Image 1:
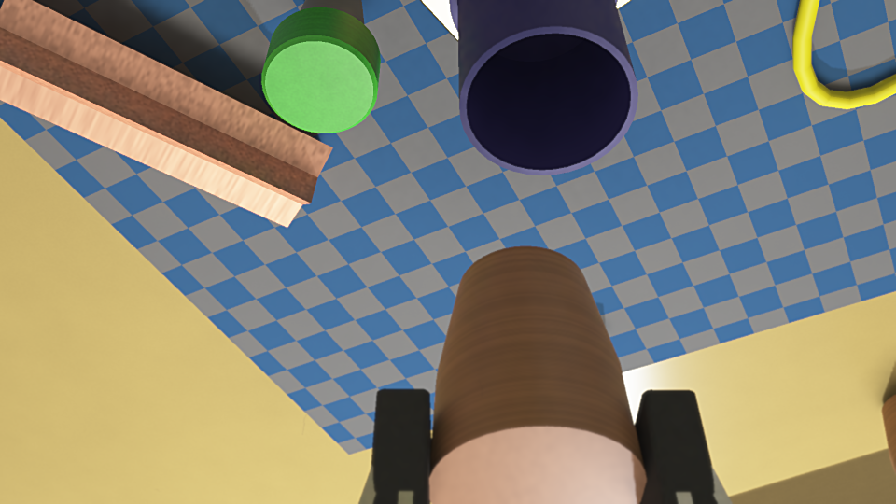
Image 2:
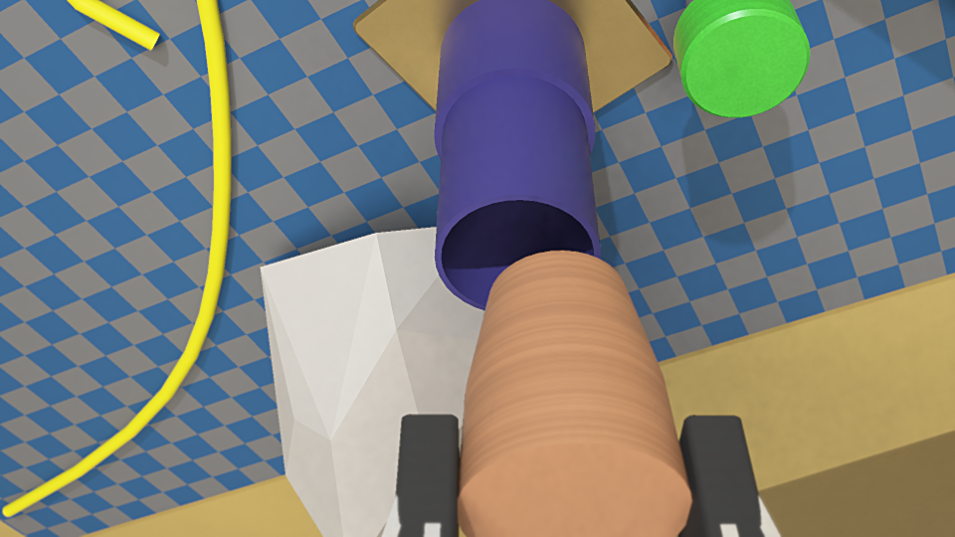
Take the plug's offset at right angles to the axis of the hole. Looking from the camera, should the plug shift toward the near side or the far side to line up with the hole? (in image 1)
Near side

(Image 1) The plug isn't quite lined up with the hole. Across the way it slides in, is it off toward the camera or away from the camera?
away

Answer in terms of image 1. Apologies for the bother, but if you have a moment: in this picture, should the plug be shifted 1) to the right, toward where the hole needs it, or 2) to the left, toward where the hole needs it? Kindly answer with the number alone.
1
